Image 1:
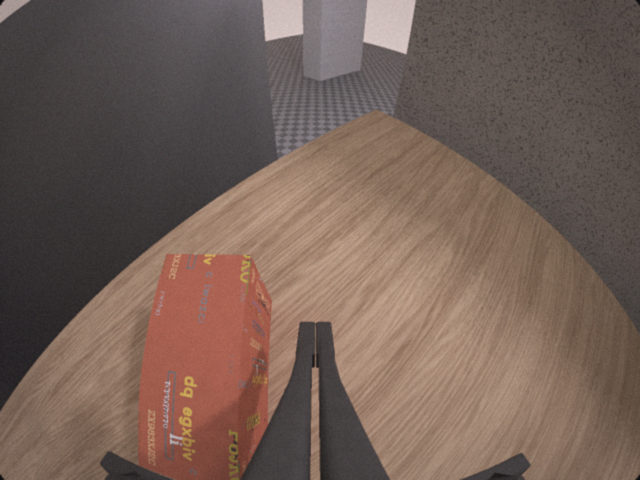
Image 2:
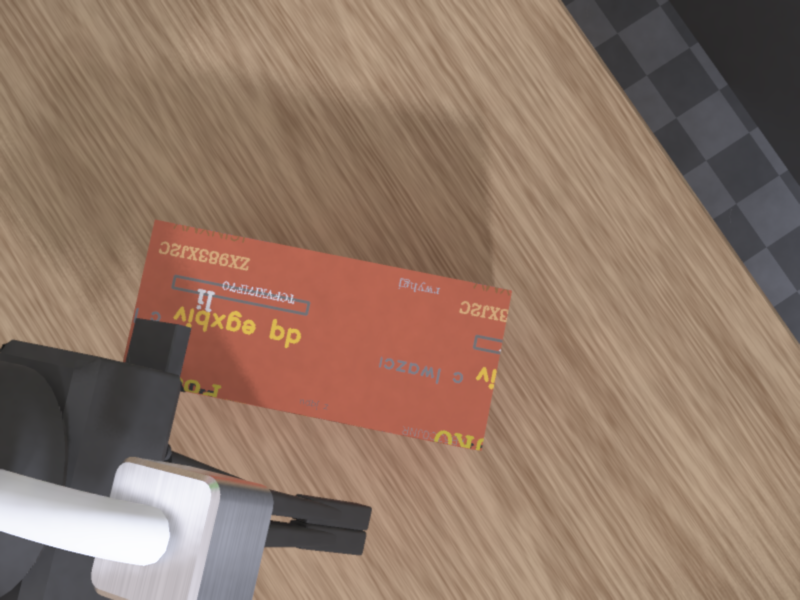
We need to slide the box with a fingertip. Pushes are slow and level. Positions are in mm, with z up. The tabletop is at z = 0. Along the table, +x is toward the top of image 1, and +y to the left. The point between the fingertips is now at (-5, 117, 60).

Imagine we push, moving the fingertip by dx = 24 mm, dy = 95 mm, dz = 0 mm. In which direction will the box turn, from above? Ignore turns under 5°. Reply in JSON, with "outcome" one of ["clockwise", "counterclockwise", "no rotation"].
{"outcome": "counterclockwise"}
